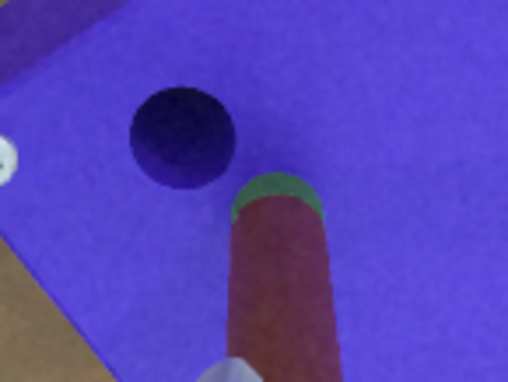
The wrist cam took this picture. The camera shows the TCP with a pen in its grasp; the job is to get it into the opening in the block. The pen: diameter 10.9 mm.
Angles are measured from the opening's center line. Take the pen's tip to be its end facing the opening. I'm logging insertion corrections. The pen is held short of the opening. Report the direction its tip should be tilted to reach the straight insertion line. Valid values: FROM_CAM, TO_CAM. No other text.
TO_CAM
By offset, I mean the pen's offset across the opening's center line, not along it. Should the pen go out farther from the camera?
No
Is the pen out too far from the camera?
Yes
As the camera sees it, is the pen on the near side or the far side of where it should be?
the far side
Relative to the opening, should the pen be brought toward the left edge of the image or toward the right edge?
It should be brought toward the left edge.
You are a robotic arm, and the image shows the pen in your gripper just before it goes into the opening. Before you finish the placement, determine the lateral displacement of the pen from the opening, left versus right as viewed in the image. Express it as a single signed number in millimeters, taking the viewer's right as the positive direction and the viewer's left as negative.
+10.5 mm
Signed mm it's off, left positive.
-10.5 mm
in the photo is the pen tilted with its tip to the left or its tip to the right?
right
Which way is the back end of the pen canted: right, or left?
It's canted left.
